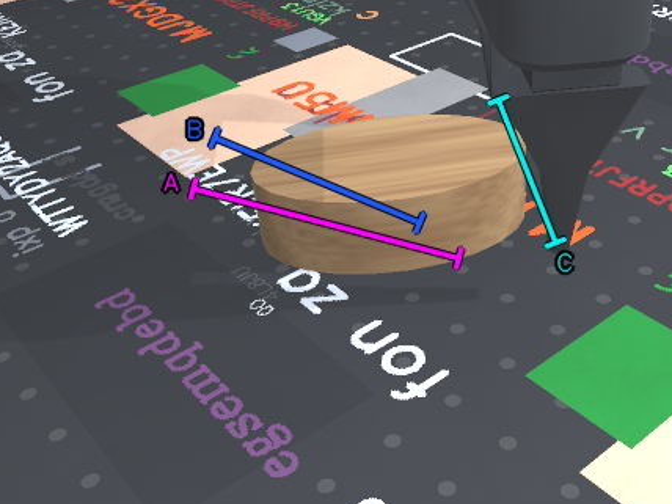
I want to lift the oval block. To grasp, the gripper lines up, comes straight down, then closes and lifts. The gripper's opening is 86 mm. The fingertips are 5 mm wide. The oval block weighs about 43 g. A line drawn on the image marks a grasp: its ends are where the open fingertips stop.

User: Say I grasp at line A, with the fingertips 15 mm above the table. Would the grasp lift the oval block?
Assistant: No.
